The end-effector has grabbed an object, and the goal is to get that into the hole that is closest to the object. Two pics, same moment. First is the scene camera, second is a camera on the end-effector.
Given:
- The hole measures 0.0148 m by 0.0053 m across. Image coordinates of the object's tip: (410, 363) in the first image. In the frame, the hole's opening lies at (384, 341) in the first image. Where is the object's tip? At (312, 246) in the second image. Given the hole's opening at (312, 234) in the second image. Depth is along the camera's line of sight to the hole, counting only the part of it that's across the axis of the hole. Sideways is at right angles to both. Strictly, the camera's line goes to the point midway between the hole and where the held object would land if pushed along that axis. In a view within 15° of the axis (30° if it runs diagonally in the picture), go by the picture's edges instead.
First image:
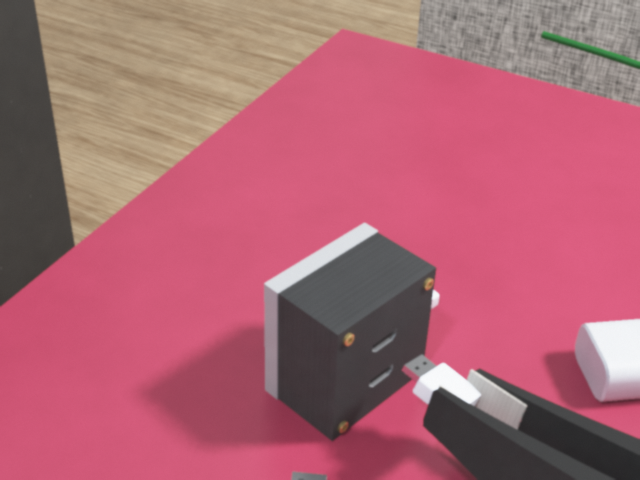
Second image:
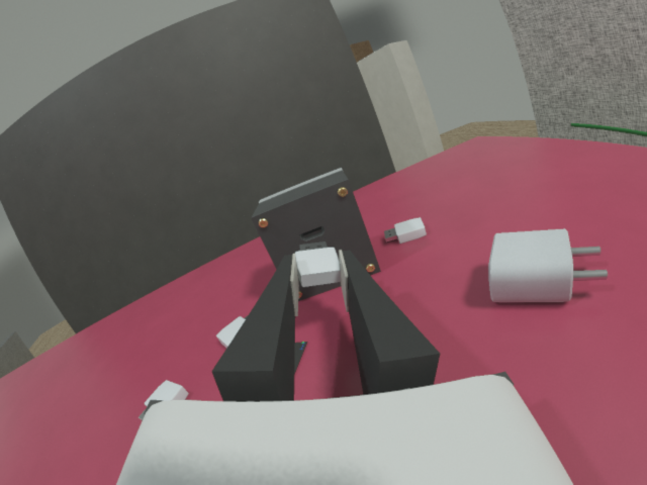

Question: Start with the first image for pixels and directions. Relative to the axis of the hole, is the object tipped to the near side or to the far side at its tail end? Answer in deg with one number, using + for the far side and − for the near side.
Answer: 9.9
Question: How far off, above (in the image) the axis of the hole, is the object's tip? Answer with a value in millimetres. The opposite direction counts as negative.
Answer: -1.4
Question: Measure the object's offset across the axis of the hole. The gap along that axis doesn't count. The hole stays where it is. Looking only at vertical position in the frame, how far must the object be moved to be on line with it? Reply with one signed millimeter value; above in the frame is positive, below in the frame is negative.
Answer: +1.4 mm
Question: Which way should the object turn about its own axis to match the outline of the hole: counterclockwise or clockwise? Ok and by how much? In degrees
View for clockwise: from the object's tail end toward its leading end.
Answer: 17.6° counterclockwise
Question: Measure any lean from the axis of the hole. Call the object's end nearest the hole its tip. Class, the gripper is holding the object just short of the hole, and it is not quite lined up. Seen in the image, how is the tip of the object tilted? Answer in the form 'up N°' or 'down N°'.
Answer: up 4.1°
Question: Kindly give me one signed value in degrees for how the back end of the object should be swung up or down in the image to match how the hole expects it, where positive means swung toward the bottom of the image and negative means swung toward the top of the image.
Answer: -4.1°
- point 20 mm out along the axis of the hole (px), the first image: (421, 366)
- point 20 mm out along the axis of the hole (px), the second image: (313, 247)
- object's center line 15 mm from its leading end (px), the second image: (316, 261)
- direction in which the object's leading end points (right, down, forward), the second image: [-0.16, -0.51, 0.85]
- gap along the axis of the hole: 15.1 mm
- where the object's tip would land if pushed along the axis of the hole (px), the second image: (312, 236)
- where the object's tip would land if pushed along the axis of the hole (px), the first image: (383, 344)
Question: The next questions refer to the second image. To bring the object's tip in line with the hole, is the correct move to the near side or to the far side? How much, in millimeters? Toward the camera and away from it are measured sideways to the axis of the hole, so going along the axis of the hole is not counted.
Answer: 1.4 mm to the near side
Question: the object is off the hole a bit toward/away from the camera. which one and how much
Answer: away, 1.4 mm
